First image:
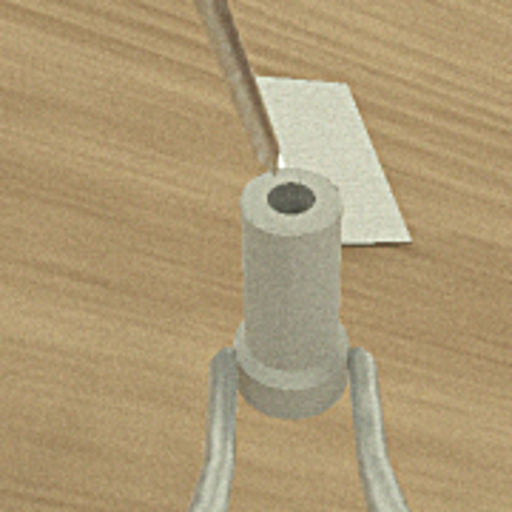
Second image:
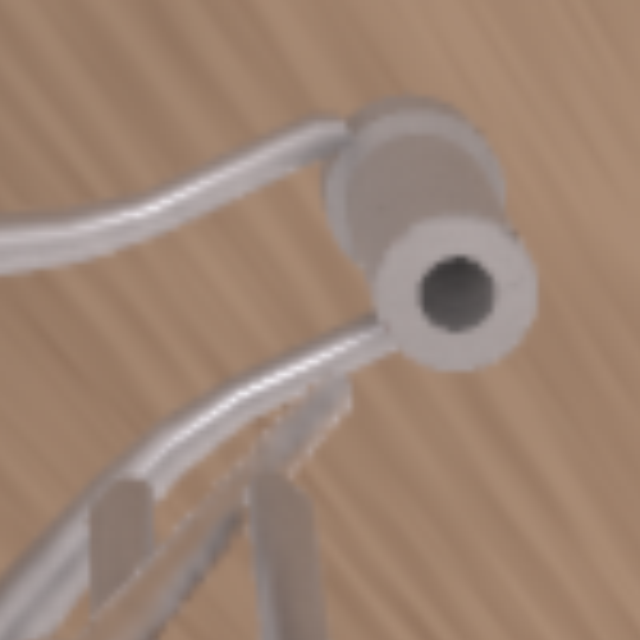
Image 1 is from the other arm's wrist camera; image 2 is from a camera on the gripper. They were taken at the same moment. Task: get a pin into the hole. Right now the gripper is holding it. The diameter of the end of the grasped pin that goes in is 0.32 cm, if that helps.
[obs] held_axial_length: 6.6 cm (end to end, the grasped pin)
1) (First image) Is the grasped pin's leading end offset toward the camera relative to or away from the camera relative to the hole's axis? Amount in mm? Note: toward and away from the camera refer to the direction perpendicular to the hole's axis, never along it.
Toward, 9.7 mm
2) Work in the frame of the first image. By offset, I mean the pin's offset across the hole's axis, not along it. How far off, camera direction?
9.7 mm too close to the camera.
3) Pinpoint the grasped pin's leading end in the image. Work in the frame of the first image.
(275, 174)
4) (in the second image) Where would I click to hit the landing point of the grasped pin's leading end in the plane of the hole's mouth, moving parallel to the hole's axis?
(329, 323)
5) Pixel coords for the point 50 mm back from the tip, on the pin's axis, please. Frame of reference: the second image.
(143, 607)
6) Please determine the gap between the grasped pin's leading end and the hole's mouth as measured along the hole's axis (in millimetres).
11.9 mm
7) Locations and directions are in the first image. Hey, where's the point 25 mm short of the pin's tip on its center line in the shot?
(217, 21)
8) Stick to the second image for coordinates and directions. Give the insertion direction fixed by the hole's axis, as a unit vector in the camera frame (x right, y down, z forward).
[-0.01, -0.14, 0.99]
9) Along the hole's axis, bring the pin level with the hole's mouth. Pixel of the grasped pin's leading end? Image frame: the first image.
(276, 254)
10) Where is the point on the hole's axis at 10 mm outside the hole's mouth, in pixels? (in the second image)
(476, 339)
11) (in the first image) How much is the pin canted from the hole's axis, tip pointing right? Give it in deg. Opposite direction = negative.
12
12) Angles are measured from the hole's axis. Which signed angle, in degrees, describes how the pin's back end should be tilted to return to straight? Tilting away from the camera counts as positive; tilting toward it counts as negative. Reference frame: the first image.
+14°
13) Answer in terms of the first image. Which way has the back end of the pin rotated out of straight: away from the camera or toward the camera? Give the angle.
Toward the camera, 14°
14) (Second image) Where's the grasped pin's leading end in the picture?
(345, 378)
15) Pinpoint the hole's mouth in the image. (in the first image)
(291, 198)
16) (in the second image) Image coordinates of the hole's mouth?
(457, 294)
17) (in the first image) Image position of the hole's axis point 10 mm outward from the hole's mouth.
(291, 133)
